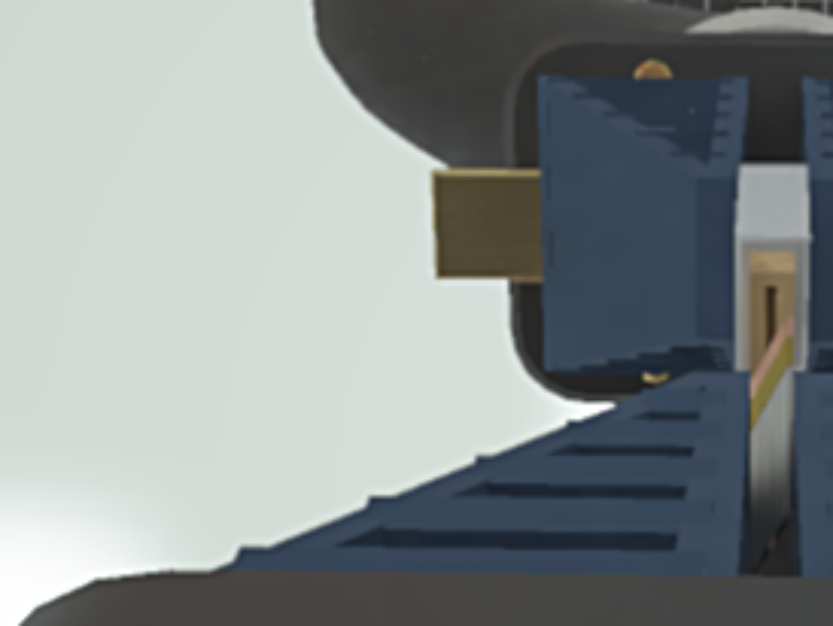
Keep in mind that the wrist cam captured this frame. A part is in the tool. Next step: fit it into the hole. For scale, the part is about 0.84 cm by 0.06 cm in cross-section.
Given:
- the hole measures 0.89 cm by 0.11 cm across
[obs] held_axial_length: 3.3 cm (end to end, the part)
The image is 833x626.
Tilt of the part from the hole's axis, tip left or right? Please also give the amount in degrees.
0°
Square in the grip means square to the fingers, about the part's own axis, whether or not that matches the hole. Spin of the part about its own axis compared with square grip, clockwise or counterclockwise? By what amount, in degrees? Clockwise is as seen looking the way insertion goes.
clockwise, 25°
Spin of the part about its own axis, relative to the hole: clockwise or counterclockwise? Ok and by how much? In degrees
clockwise, 25°
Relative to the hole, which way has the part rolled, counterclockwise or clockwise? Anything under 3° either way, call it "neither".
clockwise
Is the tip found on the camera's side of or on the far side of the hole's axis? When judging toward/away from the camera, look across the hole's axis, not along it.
camera's side
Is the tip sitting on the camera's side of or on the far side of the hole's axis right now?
camera's side
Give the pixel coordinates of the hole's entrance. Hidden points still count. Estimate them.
(771, 327)
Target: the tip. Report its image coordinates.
(770, 351)
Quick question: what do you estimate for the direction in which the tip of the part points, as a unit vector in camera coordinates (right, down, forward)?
[0.01, -0.54, 0.84]
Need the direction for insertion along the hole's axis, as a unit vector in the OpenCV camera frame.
[0.01, -0.54, 0.84]
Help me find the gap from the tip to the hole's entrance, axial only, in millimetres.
9.0 mm
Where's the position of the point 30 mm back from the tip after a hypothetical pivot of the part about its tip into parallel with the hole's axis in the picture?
(768, 526)
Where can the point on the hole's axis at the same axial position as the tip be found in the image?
(770, 369)
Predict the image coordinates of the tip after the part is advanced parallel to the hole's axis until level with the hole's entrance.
(771, 310)
